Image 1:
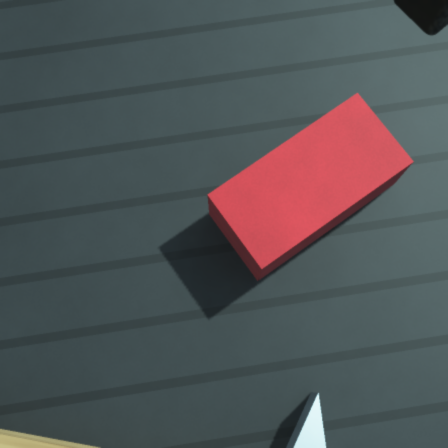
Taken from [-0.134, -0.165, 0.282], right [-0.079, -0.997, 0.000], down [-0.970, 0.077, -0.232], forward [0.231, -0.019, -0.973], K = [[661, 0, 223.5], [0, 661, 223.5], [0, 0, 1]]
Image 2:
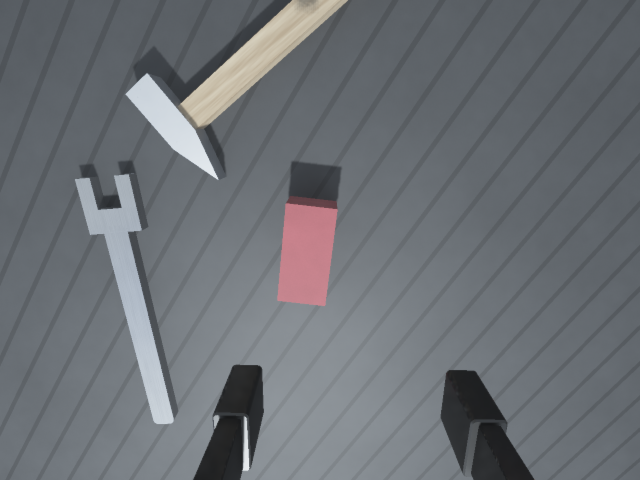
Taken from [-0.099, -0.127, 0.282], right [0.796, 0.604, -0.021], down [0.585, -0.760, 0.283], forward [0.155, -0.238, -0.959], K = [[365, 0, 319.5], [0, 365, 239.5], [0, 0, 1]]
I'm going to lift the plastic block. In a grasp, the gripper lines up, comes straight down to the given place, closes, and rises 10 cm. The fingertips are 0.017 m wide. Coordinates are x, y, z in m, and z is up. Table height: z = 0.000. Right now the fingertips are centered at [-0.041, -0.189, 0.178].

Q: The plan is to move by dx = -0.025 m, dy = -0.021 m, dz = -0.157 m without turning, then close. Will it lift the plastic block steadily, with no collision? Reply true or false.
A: true

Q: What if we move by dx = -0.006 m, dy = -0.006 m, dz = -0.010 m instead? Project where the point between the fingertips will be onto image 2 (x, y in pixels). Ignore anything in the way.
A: [327, 376]

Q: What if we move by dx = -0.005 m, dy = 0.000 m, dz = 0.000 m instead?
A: [341, 384]

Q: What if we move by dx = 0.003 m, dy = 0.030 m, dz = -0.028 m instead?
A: [401, 297]

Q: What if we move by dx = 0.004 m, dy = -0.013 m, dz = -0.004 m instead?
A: [339, 414]
